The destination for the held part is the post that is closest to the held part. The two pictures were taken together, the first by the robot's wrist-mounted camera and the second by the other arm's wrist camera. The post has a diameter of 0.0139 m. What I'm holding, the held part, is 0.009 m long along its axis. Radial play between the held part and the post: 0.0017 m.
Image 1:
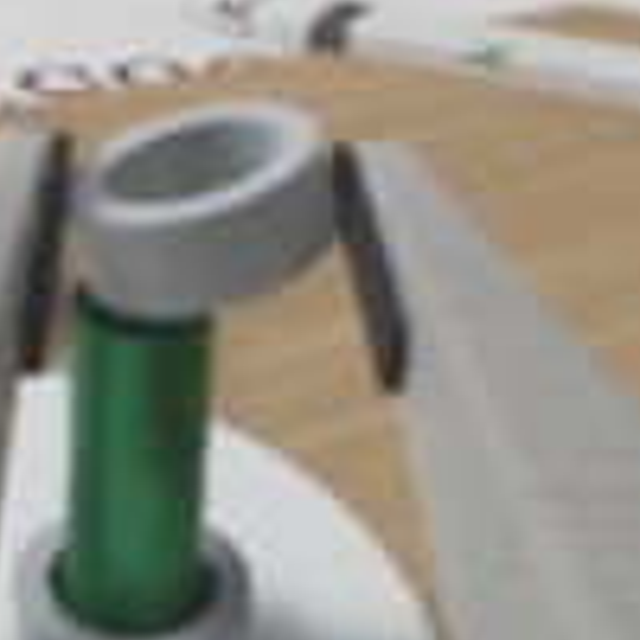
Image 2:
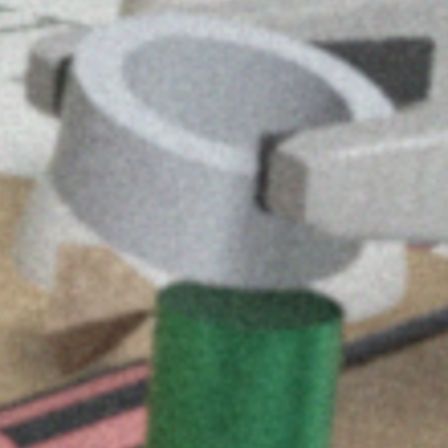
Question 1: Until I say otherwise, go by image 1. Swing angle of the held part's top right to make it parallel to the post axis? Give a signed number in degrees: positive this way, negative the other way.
17
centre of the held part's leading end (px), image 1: (215, 248)
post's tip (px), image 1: (143, 301)
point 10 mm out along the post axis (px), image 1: (147, 203)
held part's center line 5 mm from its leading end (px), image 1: (201, 200)
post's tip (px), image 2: (250, 301)
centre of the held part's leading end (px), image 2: (207, 202)
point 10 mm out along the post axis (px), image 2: (262, 167)
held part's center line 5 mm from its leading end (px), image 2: (223, 143)
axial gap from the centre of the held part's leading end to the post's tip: 5.8 mm
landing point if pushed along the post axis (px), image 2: (201, 277)
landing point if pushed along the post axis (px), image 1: (212, 304)
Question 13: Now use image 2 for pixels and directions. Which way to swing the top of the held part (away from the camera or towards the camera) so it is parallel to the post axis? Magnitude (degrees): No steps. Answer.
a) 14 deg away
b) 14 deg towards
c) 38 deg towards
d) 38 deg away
a
